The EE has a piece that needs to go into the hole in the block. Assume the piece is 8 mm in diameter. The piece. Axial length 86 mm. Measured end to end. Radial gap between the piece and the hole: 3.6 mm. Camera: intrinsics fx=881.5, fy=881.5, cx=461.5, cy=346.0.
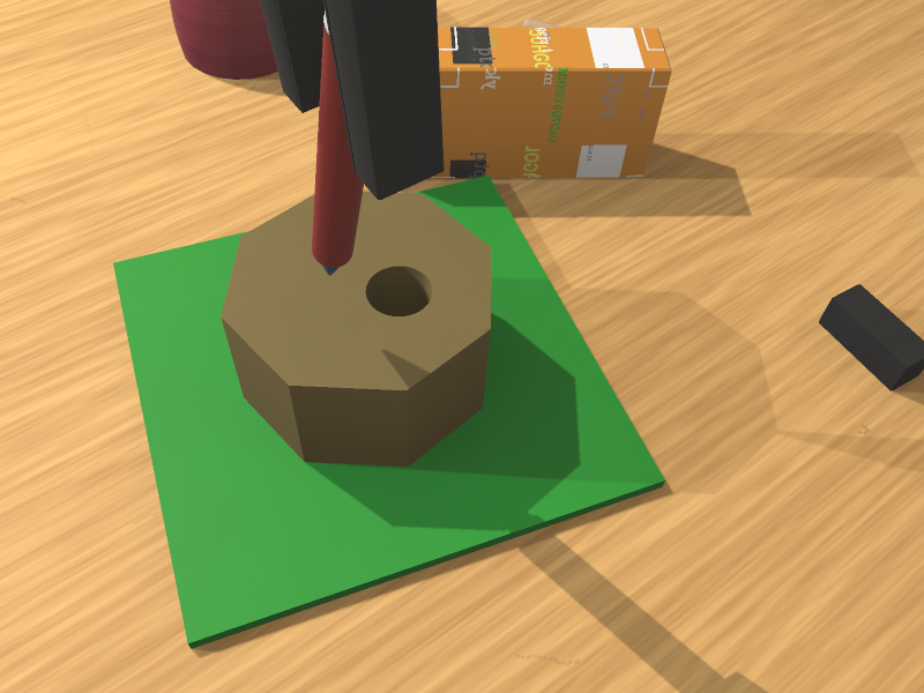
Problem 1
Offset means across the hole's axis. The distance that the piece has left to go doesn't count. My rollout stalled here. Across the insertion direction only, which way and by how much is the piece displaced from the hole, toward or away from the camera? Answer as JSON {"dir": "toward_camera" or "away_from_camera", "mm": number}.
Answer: {"dir": "toward_camera", "mm": 7.6}
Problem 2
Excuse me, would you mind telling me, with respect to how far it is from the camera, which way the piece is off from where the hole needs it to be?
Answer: Too near the camera
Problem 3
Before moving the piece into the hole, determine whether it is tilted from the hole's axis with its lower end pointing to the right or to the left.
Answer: left
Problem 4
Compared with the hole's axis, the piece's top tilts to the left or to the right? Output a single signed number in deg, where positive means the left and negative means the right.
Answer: -6.3
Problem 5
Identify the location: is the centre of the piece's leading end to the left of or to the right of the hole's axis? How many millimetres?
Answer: left, 14.6 mm
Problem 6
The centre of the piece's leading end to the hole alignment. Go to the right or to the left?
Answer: right
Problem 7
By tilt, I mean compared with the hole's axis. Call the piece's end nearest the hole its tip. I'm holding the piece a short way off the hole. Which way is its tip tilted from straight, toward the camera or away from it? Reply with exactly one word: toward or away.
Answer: away
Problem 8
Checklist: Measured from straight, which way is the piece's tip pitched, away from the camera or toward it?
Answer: The tip is pitched 18.7° away from the camera.
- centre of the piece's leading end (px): (329, 273)
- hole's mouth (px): (399, 290)
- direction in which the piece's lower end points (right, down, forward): [-0.18, 0.32, 0.93]
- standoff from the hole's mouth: 15.6 mm
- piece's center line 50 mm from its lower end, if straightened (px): (304, 66)
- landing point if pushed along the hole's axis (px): (335, 321)
